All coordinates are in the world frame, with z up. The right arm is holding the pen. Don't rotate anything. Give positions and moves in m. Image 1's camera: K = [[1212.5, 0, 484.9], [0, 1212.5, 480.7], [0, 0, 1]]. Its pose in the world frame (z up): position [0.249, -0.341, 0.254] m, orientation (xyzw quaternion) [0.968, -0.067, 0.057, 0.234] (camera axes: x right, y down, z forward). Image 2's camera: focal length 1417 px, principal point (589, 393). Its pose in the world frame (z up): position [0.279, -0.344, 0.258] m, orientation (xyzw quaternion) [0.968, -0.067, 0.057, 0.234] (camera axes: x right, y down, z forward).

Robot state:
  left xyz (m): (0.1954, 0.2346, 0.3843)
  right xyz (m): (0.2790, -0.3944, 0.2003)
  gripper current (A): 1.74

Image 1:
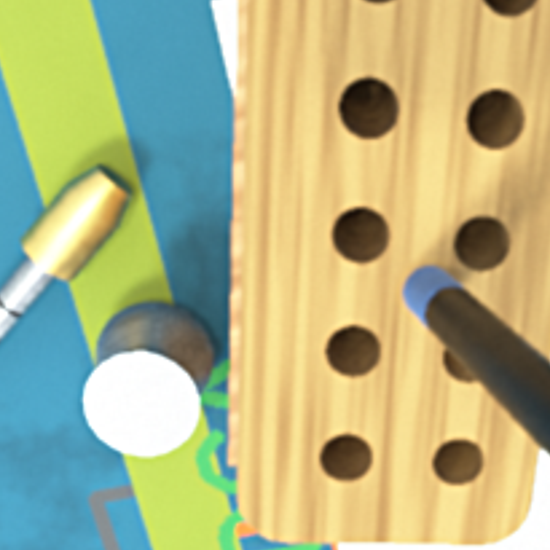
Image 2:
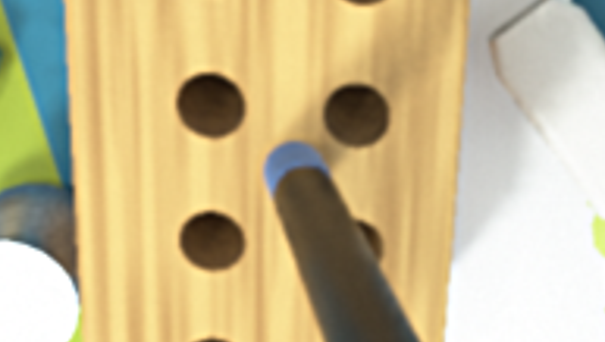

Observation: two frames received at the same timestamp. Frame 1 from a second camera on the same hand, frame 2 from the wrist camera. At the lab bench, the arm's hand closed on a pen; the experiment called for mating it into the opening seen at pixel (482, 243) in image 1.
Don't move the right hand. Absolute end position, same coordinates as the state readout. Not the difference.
(0.2790, -0.3944, 0.2003)
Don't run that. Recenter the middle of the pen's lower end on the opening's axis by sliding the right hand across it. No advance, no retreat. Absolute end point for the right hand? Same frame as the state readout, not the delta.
(0.2885, -0.3886, 0.2003)
